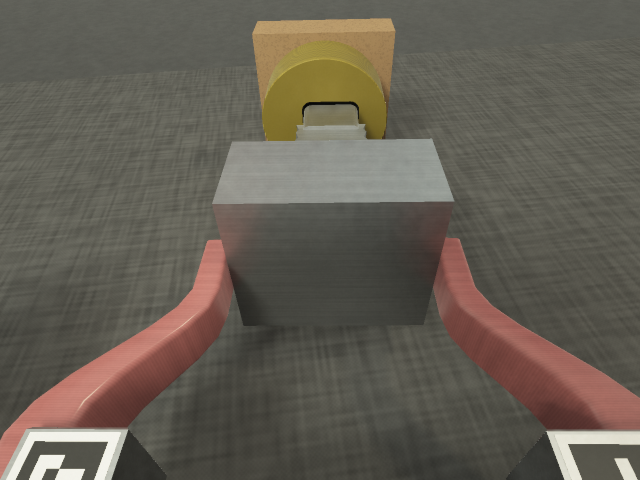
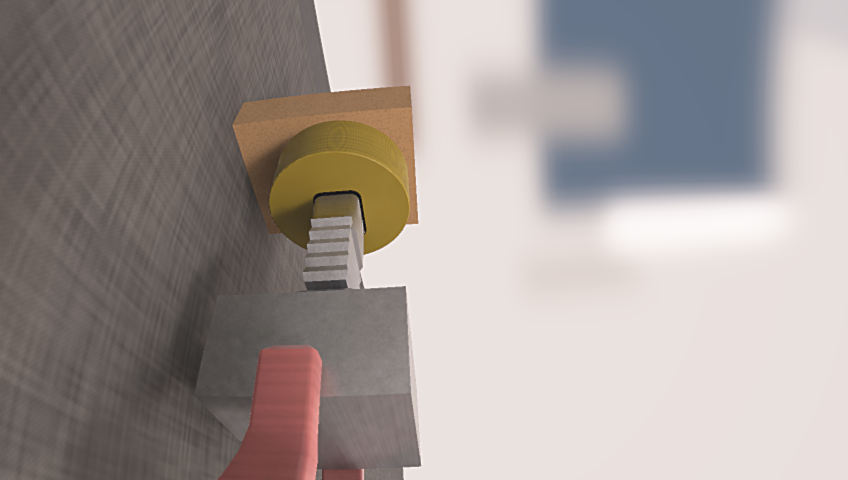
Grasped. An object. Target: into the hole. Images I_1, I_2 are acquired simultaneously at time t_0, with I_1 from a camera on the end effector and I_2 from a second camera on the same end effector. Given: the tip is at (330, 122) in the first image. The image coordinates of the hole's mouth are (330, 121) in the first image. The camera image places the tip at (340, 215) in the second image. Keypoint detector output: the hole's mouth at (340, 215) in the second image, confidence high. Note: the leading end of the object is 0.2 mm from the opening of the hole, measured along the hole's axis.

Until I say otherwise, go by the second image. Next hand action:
It's lined up and straight, so push it straight in.
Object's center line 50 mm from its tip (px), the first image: (331, 200)
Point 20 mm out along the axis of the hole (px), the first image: (330, 148)
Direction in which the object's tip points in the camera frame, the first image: [0.01, -0.69, 0.73]
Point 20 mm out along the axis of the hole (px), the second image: (336, 258)
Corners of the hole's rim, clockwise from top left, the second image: (312, 194), (358, 190), (366, 235), (324, 237)
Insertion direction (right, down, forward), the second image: [-0.06, -0.72, 0.69]
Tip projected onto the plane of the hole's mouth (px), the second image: (340, 215)
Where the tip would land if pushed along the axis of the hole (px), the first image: (330, 121)
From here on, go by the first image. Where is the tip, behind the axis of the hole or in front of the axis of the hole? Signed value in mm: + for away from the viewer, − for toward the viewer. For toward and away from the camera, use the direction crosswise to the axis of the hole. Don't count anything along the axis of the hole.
0.0
